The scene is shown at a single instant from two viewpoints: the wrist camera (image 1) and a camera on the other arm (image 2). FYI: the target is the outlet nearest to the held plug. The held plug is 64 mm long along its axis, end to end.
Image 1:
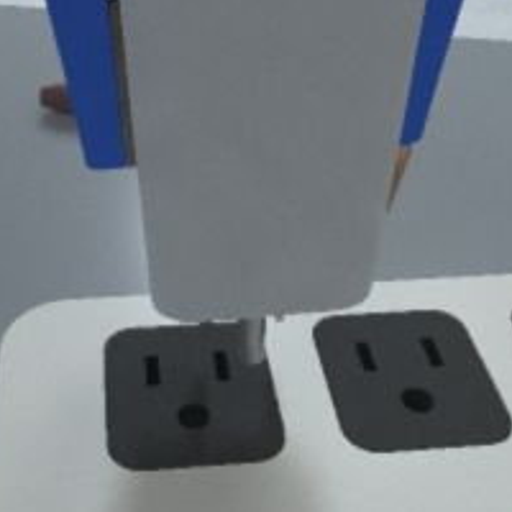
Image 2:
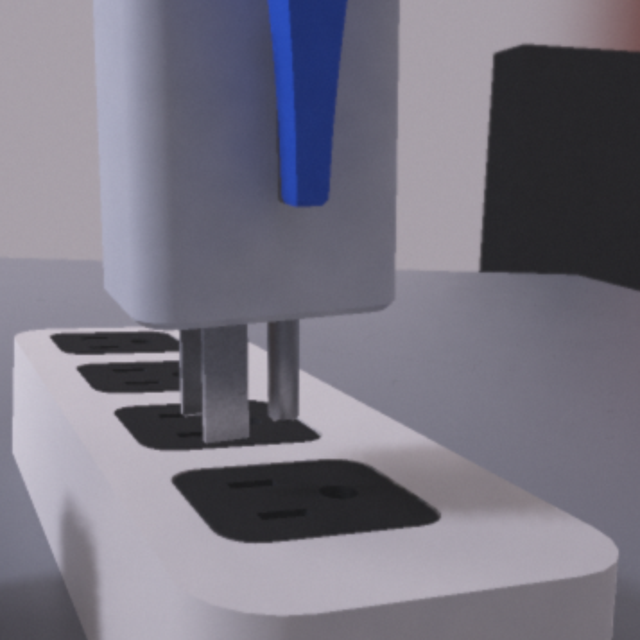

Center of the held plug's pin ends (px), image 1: (245, 333)
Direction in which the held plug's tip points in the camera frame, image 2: [0.01, 0.98, 0.18]
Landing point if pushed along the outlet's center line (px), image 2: (244, 476)
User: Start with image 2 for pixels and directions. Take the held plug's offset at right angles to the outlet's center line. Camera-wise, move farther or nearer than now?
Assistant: Nearer
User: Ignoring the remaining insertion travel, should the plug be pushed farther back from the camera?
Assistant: No.
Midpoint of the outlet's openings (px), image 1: (190, 389)
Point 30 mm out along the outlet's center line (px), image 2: (311, 286)
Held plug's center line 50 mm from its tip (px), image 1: (252, 28)
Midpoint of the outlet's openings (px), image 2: (301, 495)
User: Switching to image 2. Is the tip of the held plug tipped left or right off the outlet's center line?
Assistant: Right
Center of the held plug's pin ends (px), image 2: (246, 422)
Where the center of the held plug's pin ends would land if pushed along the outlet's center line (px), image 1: (241, 364)
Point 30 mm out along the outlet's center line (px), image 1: (194, 258)
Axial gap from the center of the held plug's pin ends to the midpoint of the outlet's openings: 8 mm
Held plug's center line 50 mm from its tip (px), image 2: (242, 82)
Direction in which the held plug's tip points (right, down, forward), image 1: [0.05, 0.69, 0.72]
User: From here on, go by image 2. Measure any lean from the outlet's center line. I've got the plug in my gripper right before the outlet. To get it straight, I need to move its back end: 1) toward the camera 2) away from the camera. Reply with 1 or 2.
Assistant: 2
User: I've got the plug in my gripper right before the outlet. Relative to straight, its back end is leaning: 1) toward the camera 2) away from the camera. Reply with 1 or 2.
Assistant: 1
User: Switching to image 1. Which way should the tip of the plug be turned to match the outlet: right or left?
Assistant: Left
